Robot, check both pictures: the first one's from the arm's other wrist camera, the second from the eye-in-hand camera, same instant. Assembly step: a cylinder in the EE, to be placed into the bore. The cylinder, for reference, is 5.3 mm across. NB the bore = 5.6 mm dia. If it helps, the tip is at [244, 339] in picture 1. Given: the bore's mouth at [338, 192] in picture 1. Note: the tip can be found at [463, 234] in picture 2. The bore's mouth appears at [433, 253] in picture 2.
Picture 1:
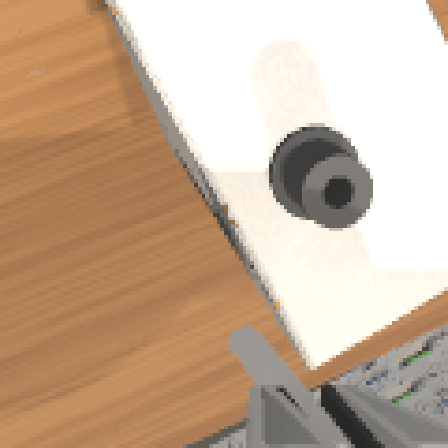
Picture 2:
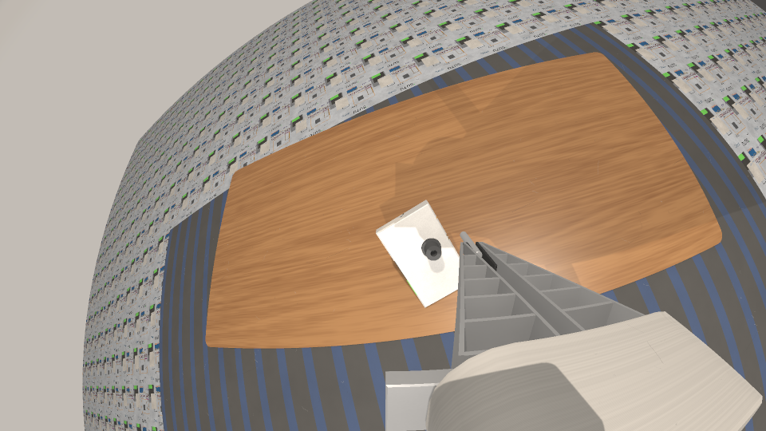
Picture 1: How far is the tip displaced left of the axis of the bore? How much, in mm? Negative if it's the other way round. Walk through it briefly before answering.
Tip at [244, 339], bore at [338, 192]
Gap along the axis ≈ 15.7 mm
Pushed straight in, it lands at [222, 307]
Its miss has a component of 106.2 px left
Scale that way ≈ 5.61 px/mm
Offset = 106.2 / 5.61 = 18.9 mm
Final answer: +18.9
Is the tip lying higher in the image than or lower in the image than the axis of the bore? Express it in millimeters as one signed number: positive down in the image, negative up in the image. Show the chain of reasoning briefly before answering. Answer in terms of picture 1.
Tip at [244, 339], bore at [338, 192]
Gap along the axis ≈ 15.7 mm
Pushed straight in, it lands at [222, 307]
Its miss has a component of 115.2 px down in the image
Scale that way ≈ 5.68 px/mm
Offset = 115.2 / 5.68 = 20.3 mm
Final answer: +20.3
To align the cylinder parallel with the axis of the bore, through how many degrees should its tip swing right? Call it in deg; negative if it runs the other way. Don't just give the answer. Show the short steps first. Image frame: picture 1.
Tip at [244, 339]
10 mm back along its center line: [262, 362]
If it were straight, that would be at [259, 363]
The difference has a component of 3.0 px right
At about 6.23 px/mm, that's 3.0 / 6.23 = 0.5 mm
Its tail end leans asin(0.5 / 10) = 3° that way, so its tip points left
Final answer: +3
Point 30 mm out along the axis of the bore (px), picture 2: [440, 267]
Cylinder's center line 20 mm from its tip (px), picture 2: [469, 242]
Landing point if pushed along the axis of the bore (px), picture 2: [458, 229]
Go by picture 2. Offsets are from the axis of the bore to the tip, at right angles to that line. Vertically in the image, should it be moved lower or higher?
Lower
